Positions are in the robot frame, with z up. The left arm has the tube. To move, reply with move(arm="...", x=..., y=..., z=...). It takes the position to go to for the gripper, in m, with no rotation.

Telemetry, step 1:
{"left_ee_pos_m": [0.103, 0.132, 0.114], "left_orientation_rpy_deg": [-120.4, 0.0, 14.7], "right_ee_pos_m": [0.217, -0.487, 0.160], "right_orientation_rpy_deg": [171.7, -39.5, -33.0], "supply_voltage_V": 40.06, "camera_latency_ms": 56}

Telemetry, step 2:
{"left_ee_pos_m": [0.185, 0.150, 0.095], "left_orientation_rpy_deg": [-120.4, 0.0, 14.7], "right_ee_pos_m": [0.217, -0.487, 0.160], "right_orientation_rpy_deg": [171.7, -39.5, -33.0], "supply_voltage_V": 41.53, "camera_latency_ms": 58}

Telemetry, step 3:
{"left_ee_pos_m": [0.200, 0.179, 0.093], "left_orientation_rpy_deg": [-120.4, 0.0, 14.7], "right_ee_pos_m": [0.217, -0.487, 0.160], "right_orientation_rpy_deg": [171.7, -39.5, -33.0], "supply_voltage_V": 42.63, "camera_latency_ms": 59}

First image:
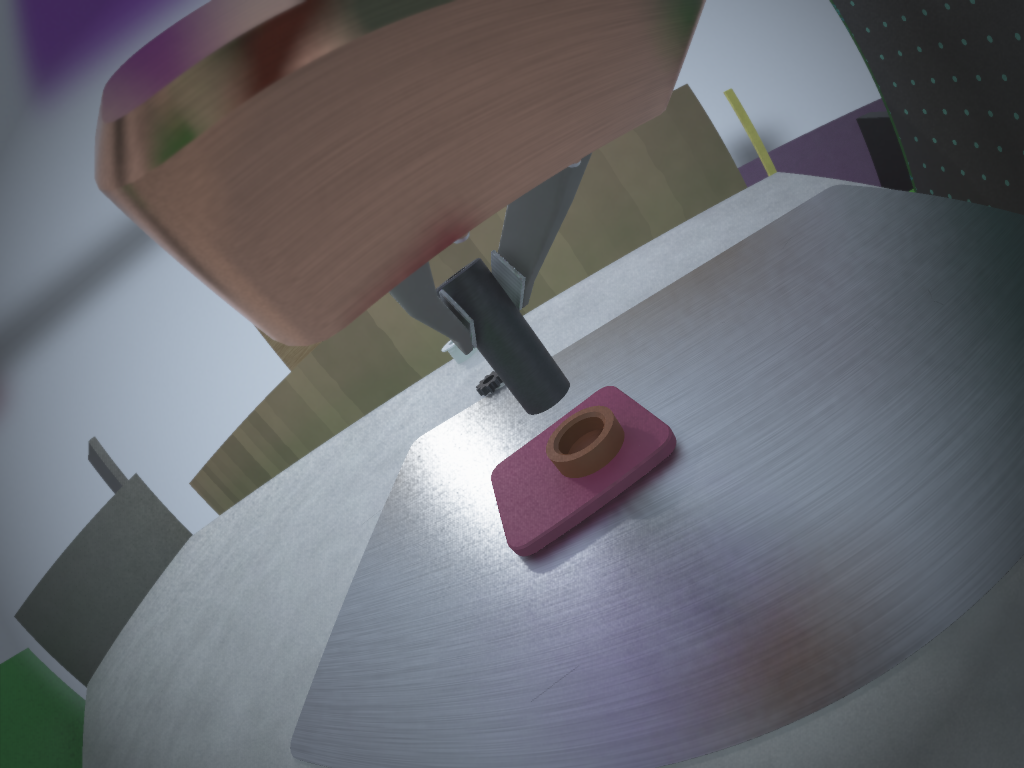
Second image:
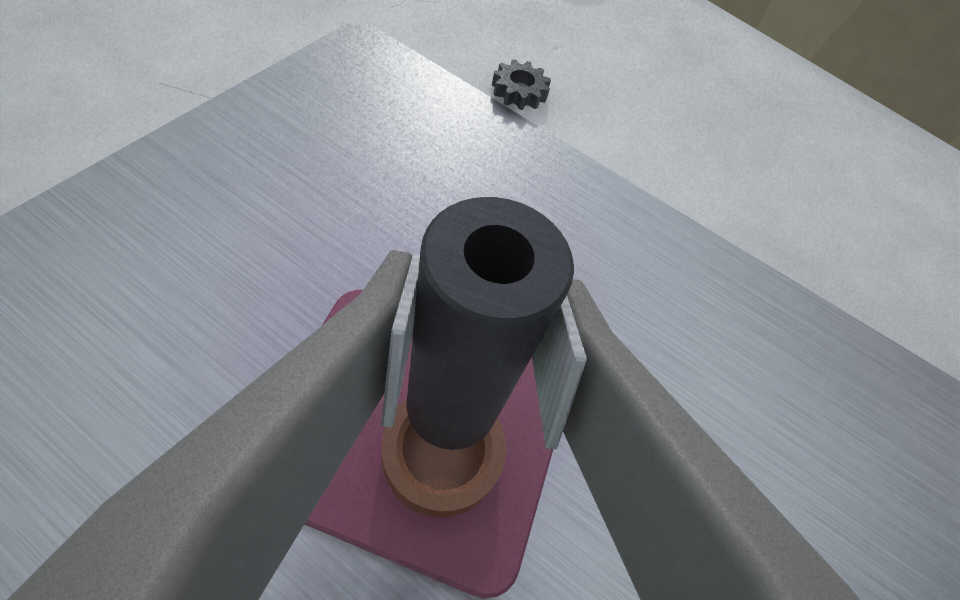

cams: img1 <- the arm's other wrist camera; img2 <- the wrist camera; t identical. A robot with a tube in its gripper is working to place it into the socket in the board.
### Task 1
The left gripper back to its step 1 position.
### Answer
move(arm="left", x=0.103, y=0.132, z=0.114)
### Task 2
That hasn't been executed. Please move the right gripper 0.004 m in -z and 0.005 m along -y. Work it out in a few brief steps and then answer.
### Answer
Now at [0.217, -0.487, 0.160]
Move by [0.000, -0.005, -0.004]
x: 0.217 + 0.000 = 0.217
y: -0.487 - 0.005 = -0.492
z: 0.160 - 0.004 = 0.156
Answer: move(arm="right", x=0.217, y=-0.492, z=0.156)
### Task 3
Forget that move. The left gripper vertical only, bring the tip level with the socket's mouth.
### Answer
move(arm="left", x=0.200, y=0.179, z=0.071)
